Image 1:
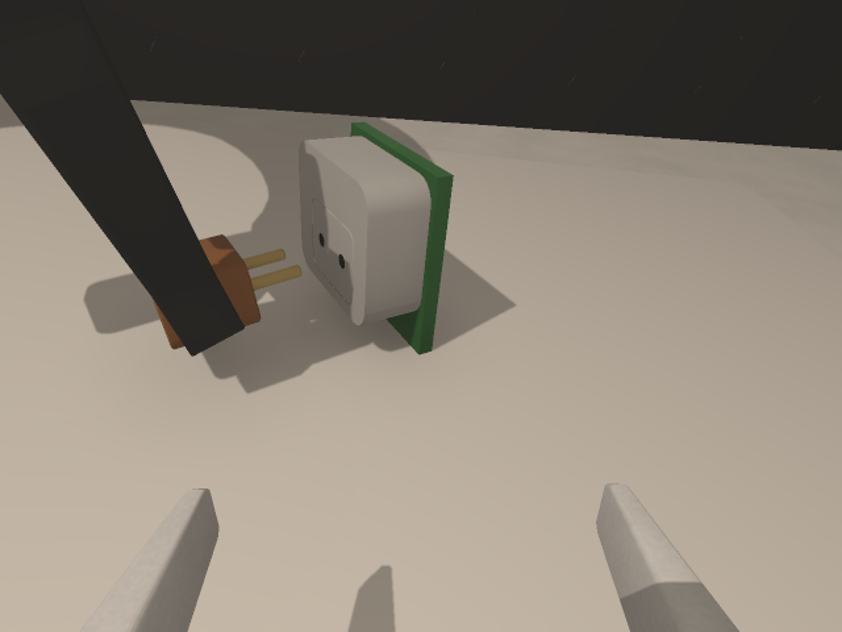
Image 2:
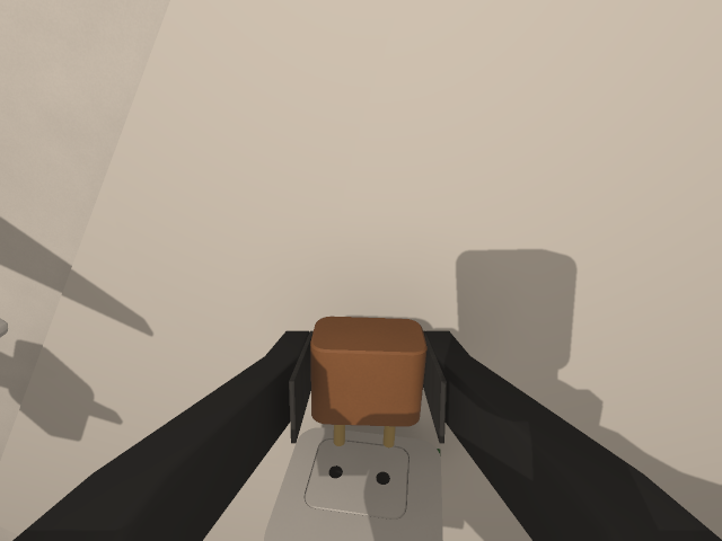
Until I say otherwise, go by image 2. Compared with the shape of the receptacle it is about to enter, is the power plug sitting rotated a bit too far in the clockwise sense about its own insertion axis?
No
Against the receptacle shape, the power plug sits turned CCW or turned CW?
CCW
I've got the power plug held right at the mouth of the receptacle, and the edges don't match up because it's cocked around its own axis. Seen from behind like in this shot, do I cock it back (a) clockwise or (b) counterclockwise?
a
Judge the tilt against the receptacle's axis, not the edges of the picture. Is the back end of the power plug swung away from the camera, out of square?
Yes
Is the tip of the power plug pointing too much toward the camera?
Yes
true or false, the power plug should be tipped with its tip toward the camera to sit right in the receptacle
false
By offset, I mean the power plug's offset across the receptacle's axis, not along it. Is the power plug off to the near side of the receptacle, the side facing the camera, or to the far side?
far
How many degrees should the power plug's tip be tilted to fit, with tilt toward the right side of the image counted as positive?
2°
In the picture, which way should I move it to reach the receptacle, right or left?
left
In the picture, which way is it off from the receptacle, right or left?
right
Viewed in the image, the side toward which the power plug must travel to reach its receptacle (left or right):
Left
